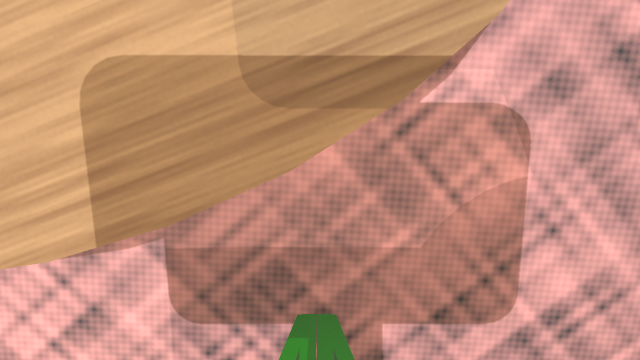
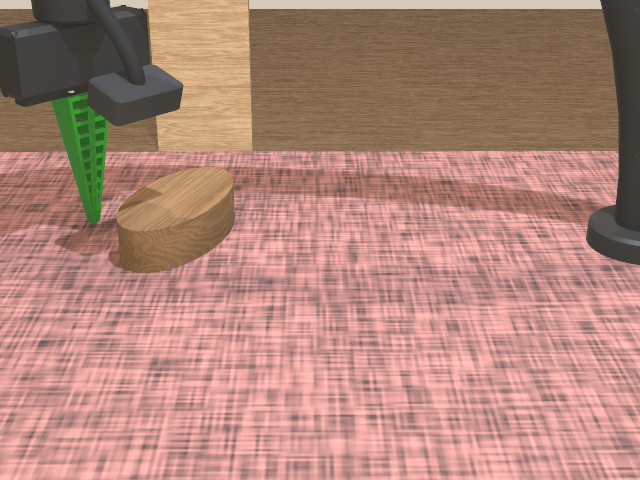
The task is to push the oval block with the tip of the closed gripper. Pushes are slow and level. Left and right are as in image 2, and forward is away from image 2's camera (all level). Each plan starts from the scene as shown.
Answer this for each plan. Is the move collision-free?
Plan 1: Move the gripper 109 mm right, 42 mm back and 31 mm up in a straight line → No.
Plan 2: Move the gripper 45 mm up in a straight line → Yes.
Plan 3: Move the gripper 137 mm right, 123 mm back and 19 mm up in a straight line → No.
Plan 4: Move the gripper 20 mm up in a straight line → Yes.
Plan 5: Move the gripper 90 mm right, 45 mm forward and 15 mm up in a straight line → No.
